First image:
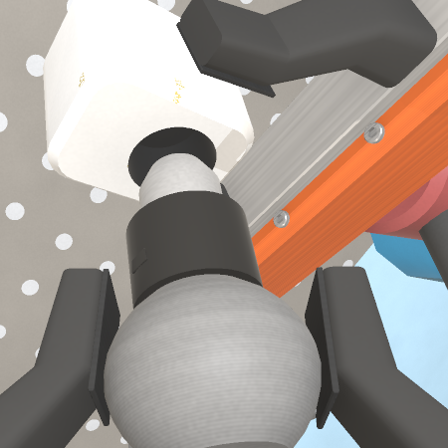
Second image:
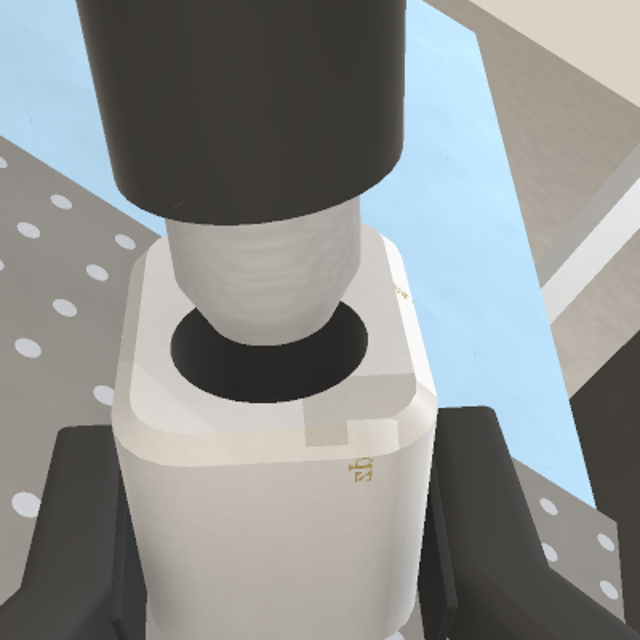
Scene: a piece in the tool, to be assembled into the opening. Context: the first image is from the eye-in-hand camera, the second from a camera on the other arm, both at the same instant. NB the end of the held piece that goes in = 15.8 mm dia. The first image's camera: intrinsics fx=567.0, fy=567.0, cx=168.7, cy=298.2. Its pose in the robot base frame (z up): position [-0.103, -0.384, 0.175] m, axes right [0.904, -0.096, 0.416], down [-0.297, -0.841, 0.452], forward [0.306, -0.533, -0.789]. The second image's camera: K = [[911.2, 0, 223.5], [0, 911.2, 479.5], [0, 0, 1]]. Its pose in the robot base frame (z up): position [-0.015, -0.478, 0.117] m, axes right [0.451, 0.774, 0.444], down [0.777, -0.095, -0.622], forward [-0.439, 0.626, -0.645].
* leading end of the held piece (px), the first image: (176, 173)
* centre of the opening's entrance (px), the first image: (172, 162)
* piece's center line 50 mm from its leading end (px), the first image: (218, 416)
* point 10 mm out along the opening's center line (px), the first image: (180, 199)
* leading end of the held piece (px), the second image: (271, 308)
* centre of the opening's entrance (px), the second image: (268, 339)
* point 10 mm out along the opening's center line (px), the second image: (263, 241)
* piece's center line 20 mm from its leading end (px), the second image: (249, 78)
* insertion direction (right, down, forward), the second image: [0.07, 0.71, 0.70]
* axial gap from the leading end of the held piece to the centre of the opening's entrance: 0.0034 m
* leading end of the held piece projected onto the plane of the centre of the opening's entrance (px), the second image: (272, 339)
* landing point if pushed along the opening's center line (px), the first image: (173, 161)

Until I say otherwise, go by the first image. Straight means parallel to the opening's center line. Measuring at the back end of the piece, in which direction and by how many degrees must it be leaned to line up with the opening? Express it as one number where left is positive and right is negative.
-2°

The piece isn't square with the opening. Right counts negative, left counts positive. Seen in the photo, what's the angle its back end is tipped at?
2°

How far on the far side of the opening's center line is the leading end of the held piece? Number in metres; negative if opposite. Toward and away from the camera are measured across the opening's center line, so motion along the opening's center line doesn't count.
-0.0003

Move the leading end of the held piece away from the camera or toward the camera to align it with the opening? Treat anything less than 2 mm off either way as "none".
none

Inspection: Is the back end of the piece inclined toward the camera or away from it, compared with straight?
The back end is inclined 2° away from the camera.

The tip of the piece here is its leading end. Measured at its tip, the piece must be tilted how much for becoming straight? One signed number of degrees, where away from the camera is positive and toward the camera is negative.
+2°
